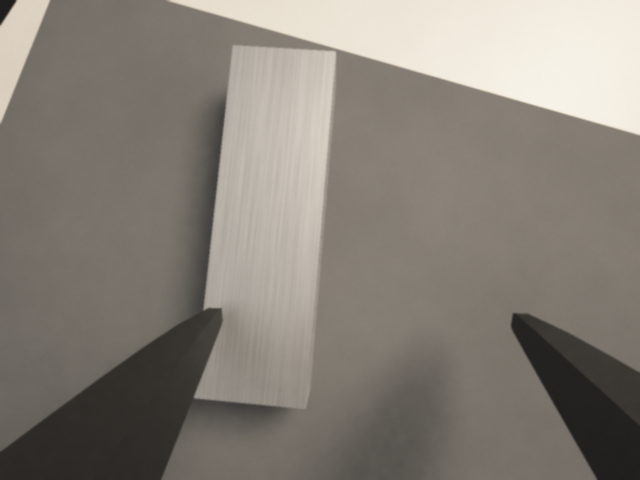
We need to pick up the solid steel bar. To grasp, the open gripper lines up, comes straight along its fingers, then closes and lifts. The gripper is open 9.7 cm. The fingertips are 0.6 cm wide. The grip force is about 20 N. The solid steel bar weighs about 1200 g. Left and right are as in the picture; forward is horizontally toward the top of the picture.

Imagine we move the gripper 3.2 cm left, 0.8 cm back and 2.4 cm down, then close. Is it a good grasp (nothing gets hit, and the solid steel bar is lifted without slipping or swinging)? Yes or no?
No

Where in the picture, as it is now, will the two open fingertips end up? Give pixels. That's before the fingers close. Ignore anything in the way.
[157, 330] and [403, 335]
